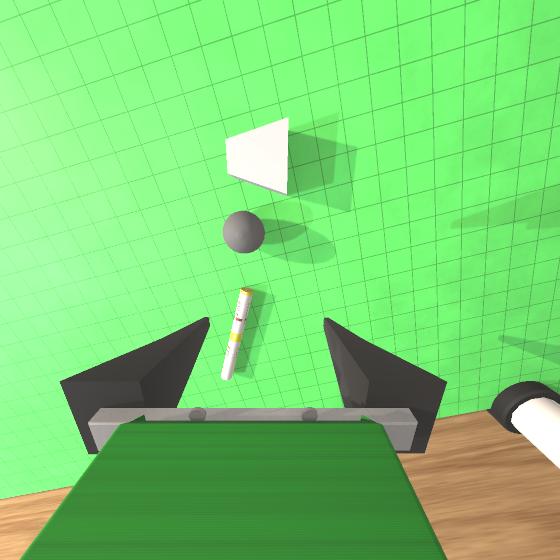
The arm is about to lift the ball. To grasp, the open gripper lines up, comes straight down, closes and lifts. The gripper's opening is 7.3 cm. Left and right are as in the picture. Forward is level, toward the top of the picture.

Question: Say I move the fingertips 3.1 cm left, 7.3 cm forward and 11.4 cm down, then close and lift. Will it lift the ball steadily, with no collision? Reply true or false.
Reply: false
